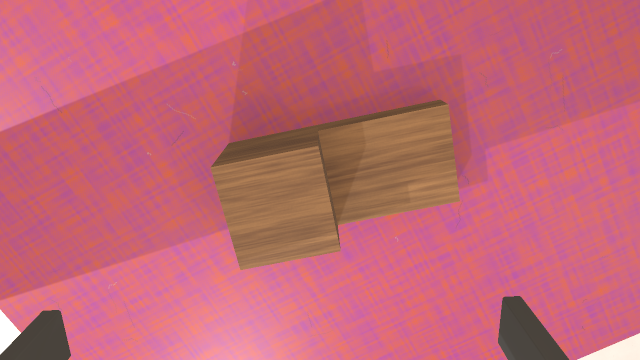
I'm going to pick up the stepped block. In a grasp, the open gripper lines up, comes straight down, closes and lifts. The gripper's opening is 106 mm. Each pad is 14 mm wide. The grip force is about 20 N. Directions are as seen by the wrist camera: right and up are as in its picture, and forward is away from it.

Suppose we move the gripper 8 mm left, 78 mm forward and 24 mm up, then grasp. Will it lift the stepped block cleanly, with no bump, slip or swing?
No
